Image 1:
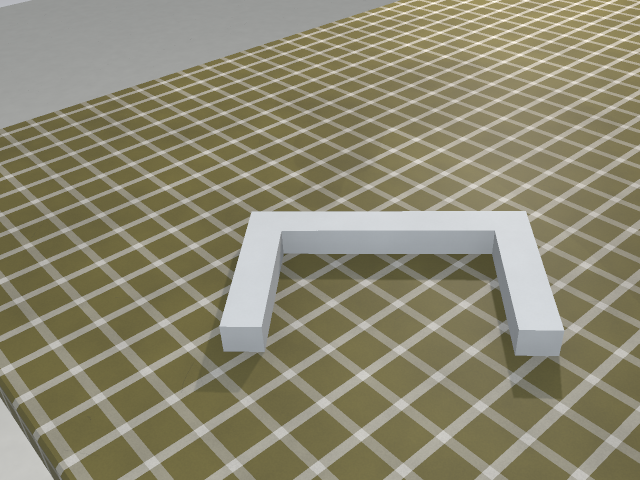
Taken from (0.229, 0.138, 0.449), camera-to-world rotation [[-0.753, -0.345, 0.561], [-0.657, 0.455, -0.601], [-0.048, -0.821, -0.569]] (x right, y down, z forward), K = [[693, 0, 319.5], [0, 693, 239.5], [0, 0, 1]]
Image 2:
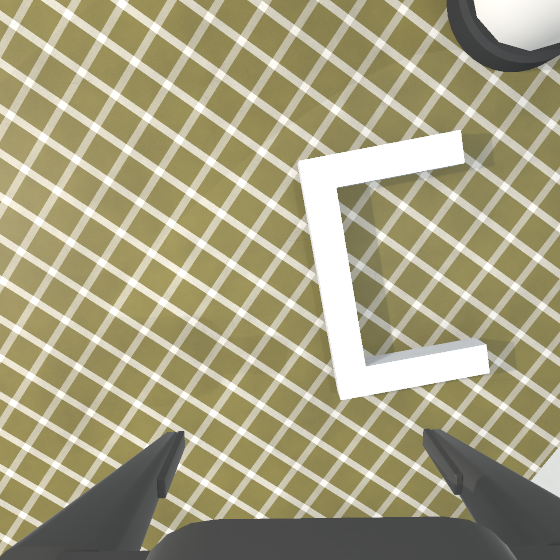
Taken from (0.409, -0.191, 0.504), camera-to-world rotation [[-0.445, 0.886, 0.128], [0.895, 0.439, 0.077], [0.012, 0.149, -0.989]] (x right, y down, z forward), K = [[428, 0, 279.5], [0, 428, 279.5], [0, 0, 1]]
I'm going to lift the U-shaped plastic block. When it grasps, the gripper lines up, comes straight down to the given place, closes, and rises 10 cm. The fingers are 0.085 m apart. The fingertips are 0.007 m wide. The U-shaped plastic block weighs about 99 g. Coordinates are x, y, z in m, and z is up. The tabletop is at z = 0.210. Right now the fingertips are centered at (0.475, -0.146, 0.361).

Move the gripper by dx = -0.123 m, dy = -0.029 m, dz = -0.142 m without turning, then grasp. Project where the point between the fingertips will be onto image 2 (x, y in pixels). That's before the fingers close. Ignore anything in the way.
(334, 146)

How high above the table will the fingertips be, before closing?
0.009 m

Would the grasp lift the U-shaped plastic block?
No.

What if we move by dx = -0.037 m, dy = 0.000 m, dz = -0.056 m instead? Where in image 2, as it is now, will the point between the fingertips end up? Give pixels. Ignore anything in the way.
(331, 312)

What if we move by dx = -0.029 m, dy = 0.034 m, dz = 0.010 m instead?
(437, 423)

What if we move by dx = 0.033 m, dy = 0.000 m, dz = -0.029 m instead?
(265, 467)
